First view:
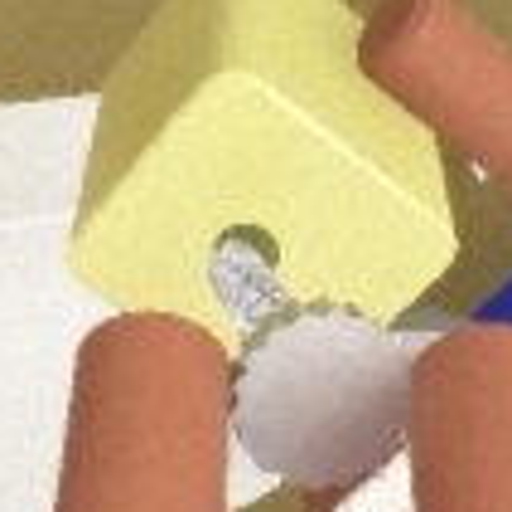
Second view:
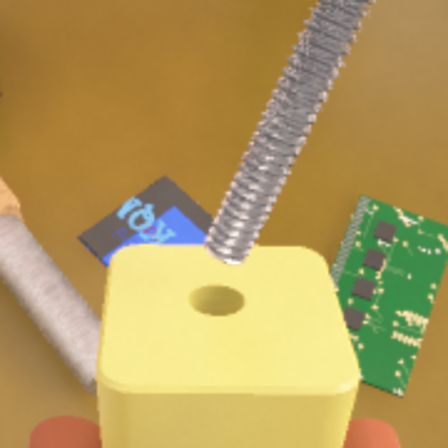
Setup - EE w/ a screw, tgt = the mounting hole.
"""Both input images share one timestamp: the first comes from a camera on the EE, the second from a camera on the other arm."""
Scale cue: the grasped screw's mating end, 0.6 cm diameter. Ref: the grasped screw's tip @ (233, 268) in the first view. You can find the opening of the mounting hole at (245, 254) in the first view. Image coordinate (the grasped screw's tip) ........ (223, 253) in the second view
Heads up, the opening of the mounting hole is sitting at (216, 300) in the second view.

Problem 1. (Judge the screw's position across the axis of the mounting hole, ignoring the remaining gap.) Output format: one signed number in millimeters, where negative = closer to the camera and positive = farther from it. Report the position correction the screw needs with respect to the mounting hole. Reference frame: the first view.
2
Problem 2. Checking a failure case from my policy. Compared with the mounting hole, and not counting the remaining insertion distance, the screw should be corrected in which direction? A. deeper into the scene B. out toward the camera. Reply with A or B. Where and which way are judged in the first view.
A
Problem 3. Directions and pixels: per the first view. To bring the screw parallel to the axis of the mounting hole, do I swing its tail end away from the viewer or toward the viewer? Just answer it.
away
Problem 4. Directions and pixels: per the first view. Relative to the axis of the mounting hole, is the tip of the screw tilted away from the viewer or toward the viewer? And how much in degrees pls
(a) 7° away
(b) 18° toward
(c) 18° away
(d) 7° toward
c
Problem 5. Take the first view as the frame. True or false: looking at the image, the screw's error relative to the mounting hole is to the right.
False
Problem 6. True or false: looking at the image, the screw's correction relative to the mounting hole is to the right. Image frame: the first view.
True
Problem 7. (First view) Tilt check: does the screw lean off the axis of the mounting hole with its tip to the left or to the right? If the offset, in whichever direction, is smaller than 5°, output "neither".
left
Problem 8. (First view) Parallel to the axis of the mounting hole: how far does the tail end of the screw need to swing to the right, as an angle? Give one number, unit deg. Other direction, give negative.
-11
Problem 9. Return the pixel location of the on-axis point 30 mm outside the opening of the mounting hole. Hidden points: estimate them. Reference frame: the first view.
(241, 433)
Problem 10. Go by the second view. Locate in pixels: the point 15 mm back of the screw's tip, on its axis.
(278, 139)
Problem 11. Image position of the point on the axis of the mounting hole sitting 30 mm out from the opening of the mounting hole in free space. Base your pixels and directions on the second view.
(233, 41)
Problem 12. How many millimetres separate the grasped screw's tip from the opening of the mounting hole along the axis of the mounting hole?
6 mm
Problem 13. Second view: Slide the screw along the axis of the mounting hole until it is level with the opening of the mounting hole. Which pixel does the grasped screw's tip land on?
(220, 292)
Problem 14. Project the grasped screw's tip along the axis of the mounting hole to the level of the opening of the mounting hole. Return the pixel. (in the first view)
(234, 240)
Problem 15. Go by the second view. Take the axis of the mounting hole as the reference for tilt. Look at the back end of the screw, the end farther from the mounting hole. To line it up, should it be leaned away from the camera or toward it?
Toward it
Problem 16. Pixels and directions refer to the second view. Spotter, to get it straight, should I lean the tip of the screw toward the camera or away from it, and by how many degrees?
Away from the camera, 4°
